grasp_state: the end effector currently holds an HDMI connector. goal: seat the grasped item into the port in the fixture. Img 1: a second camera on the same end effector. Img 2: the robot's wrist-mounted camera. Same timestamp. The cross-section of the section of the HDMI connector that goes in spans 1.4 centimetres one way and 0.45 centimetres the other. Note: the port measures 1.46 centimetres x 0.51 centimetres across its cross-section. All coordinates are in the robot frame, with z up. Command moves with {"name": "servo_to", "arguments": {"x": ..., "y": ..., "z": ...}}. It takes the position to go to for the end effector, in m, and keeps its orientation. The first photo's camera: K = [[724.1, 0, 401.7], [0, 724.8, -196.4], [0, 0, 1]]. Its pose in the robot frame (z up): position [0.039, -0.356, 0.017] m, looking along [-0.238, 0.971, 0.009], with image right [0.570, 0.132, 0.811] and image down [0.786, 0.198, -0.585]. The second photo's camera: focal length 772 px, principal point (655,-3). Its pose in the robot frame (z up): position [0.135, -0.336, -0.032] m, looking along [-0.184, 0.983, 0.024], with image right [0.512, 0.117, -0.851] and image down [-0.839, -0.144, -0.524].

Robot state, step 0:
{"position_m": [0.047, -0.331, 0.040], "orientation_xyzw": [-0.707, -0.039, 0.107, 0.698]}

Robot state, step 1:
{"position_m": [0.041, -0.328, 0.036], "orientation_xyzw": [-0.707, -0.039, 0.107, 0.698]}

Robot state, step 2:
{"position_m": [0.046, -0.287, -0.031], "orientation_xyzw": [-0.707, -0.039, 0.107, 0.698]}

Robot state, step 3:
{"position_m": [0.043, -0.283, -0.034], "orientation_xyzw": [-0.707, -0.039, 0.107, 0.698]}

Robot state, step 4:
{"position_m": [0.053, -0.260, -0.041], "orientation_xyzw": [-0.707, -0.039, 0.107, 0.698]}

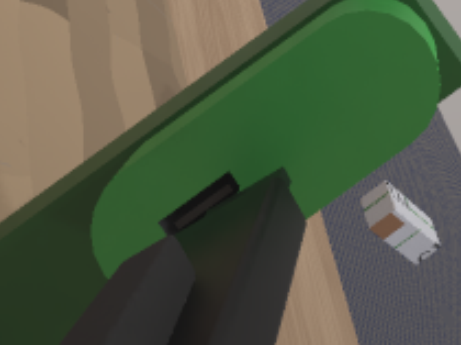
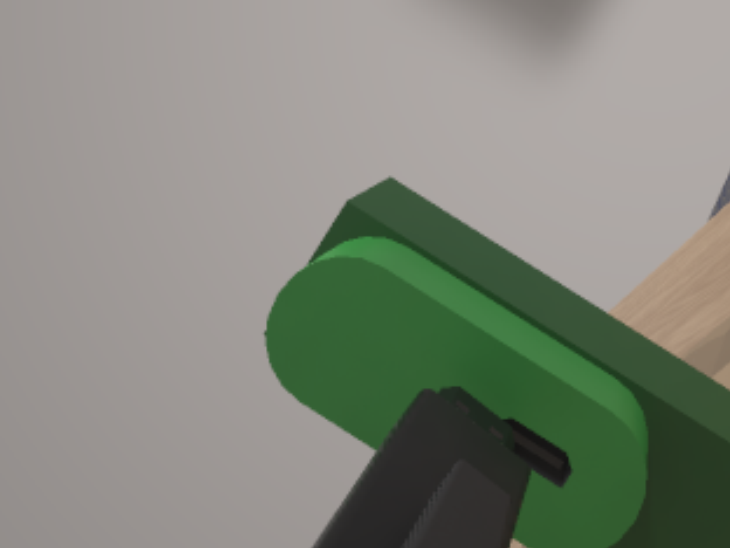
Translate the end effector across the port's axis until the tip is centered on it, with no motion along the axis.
{"name": "servo_to", "arguments": {"x": 0.051, "y": -0.260, "z": -0.051}}
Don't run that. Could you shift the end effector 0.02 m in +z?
{"name": "servo_to", "arguments": {"x": 0.053, "y": -0.260, "z": -0.021}}
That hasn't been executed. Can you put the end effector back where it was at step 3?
{"name": "servo_to", "arguments": {"x": 0.043, "y": -0.283, "z": -0.034}}
